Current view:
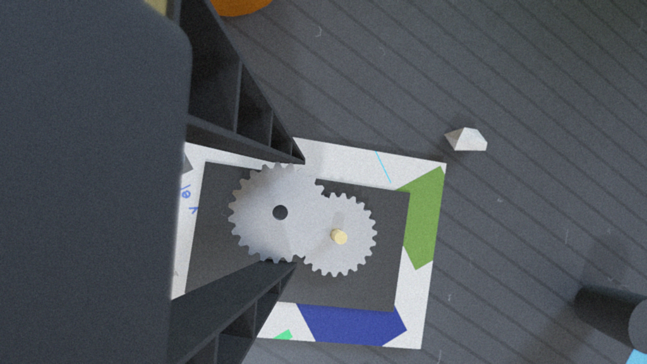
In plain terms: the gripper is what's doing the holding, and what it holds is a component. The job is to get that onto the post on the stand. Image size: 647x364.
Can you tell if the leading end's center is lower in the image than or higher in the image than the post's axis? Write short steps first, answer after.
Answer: Leading end at (279, 211), post at (341, 238)
Gap along the axis ≈ 8.1 mm
Pushed straight on, it lands at (278, 209)
Its miss has a component of 29.4 px toward the top of the picture
Scale that way ≈ 1.82 px/mm
Offset = 29.4 / 1.82 = 16.2 mm
Answer: Higher

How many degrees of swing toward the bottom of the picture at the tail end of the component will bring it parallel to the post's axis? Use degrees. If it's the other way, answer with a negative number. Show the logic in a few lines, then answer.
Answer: Leading end at (279, 211)
10 mm back along its center line: (280, 212)
If it were straight, that would be at (280, 212)
The difference has a component of 0.0 px toward the bottom of the picture
At about 2.04 px/mm, that's 0.0 / 2.04 = 0.0 mm
Its tail end leans asin(0.0 / 10) = 0° that way
Answer: 0

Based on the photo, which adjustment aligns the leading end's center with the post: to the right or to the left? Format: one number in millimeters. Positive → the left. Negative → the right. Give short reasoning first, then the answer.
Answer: Leading end at (279, 211), post at (341, 238)
Gap along the axis ≈ 8.1 mm
Pushed straight on, it lands at (278, 209)
Its miss has a component of 62.3 px to the left
Scale that way ≈ 1.81 px/mm
Offset = 62.3 / 1.81 = 34.4 mm
Answer: -34.4
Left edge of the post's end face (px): (334, 238)
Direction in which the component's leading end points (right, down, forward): [-0.18, 0.00, 0.98]
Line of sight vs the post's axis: 15°
